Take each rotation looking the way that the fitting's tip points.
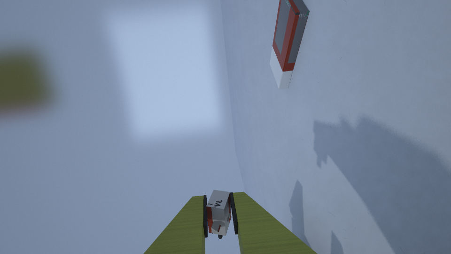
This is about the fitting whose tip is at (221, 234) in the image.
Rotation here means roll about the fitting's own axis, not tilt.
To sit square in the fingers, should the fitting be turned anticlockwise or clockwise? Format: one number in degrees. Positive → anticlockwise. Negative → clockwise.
19

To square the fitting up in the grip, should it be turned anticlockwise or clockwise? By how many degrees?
anticlockwise, 19 degrees

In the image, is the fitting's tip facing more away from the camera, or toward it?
away
